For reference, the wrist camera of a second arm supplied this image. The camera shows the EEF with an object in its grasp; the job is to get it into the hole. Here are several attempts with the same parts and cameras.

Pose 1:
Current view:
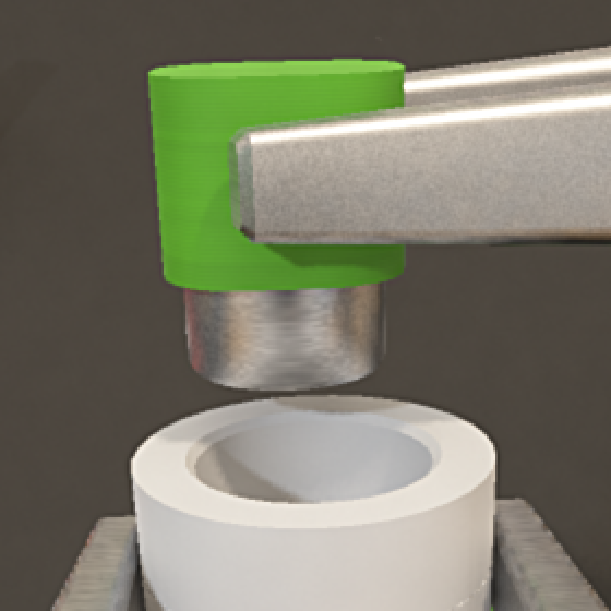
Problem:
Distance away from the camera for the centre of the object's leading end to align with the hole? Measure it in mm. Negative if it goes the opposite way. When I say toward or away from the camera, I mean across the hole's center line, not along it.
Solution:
-13
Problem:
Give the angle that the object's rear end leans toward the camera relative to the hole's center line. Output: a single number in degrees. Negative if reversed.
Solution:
0
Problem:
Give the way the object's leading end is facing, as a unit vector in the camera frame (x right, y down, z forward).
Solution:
[0.02, 0.91, 0.40]

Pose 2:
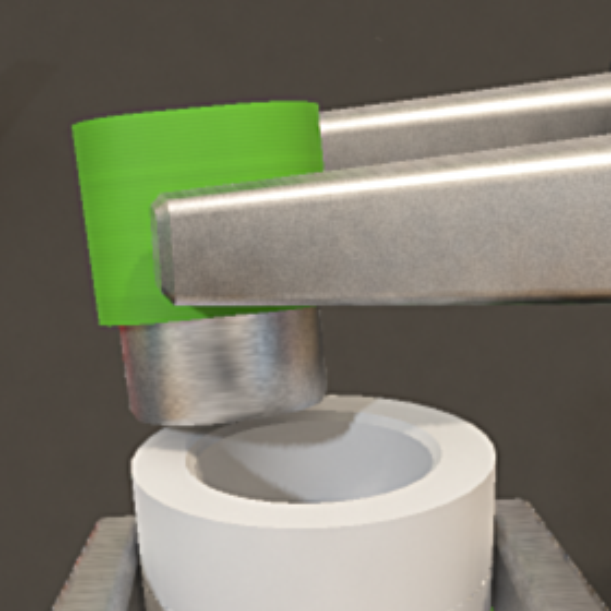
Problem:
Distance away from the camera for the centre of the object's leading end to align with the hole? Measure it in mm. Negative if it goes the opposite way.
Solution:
-11
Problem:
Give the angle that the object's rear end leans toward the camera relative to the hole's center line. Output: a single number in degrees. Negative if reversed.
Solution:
-10
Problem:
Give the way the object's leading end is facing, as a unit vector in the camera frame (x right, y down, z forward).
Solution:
[0.09, 0.97, 0.24]

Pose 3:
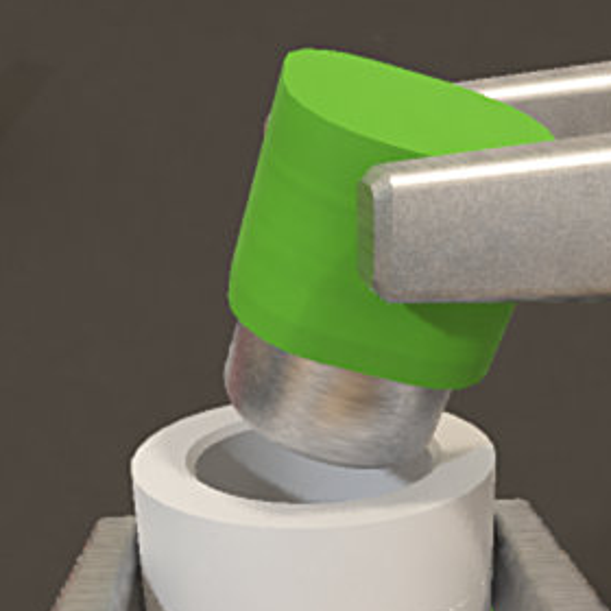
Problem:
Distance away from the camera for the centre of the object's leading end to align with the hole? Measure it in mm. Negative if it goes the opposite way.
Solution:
+3
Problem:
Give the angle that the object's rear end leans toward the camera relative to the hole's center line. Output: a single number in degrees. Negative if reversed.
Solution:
+12
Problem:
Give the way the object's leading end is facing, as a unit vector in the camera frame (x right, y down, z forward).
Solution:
[-0.28, 0.78, 0.56]

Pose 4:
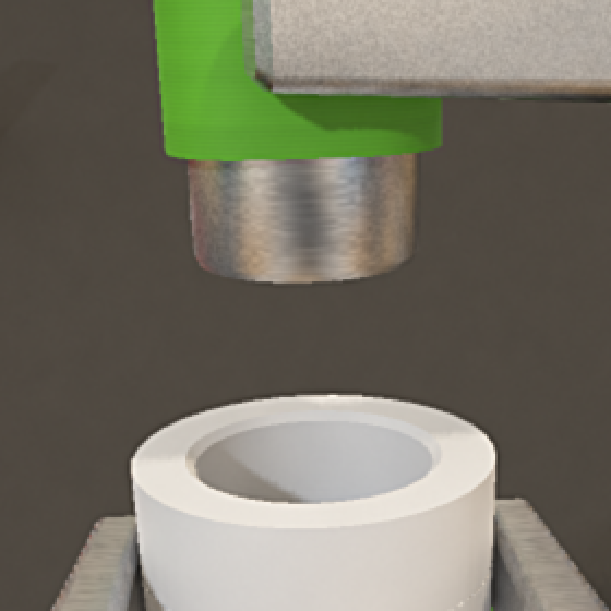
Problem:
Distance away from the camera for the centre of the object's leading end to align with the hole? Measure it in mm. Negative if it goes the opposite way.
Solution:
0
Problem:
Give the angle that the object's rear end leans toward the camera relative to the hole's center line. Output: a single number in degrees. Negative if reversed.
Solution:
0
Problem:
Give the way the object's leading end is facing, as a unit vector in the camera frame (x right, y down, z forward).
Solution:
[0.03, 0.92, 0.40]

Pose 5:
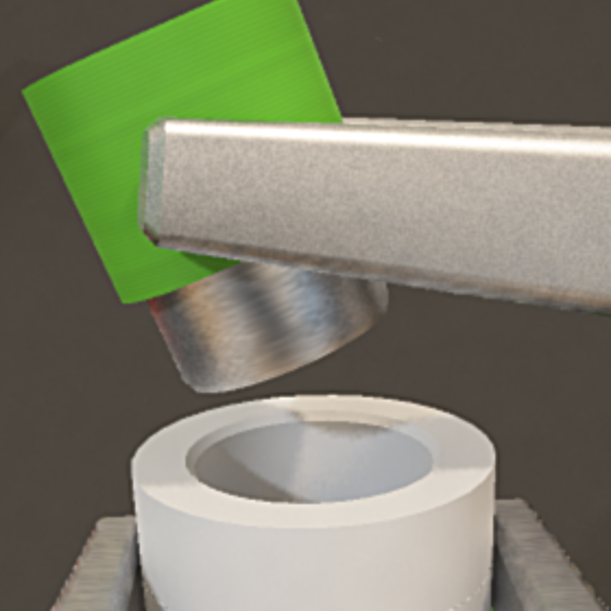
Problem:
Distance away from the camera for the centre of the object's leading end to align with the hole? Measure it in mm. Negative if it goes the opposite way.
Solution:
+2
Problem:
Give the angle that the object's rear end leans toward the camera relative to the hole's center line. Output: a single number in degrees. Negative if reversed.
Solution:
-3
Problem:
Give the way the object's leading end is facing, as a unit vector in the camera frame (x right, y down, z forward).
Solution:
[0.37, 0.86, 0.34]

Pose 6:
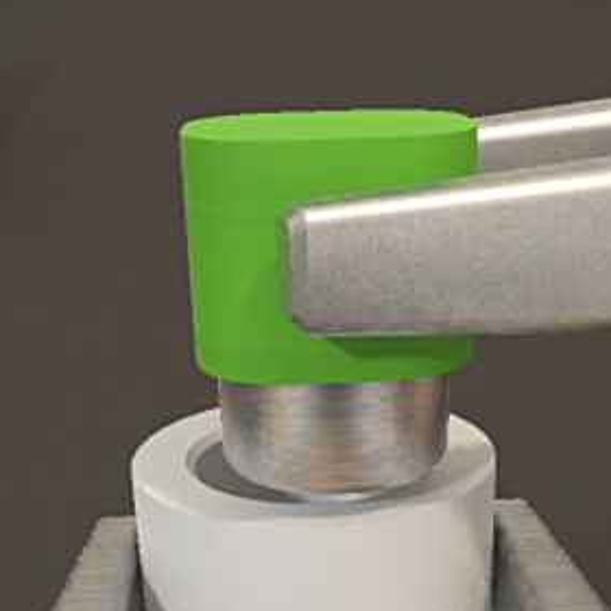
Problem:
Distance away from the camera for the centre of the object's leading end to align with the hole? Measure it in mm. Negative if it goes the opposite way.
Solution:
+8
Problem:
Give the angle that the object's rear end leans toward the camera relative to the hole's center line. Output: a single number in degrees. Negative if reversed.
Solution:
0
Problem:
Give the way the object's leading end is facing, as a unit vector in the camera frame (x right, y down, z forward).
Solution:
[0.03, 0.92, 0.40]

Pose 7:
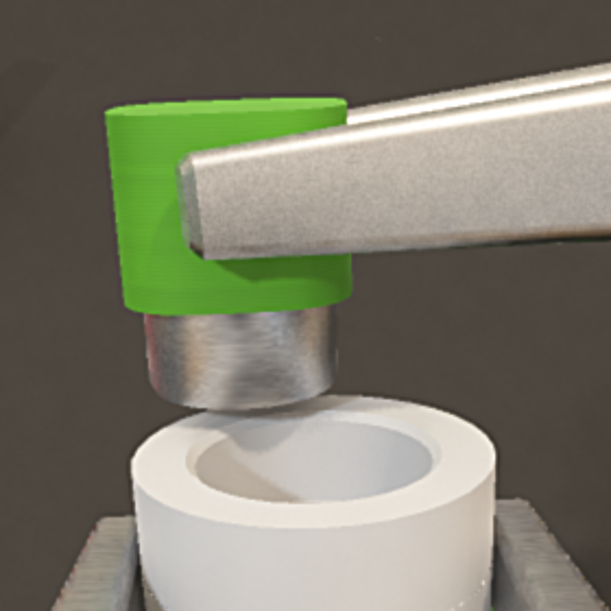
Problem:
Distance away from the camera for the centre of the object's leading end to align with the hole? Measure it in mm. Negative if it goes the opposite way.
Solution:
-19
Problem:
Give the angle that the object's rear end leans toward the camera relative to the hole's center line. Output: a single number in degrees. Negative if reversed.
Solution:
-2
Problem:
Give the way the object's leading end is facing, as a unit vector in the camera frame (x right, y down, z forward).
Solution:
[0.03, 0.93, 0.38]

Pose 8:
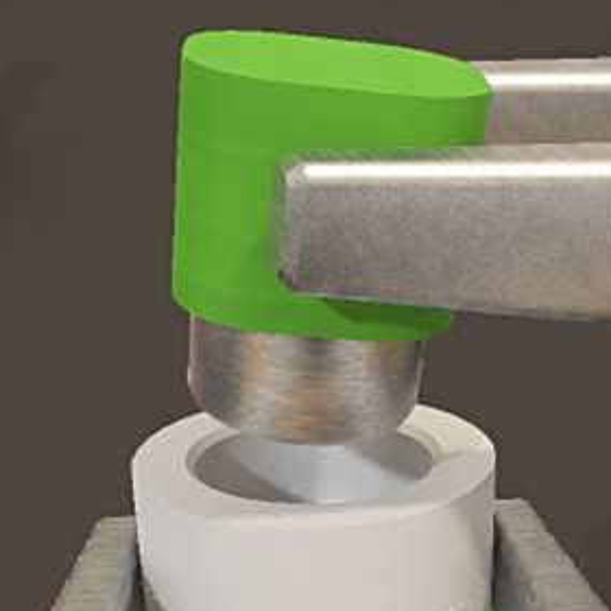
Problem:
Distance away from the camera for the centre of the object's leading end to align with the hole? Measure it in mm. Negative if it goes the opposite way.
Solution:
+8
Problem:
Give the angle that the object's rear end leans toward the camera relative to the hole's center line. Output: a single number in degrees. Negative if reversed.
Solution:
+7
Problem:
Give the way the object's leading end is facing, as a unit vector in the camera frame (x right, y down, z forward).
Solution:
[-0.11, 0.86, 0.50]
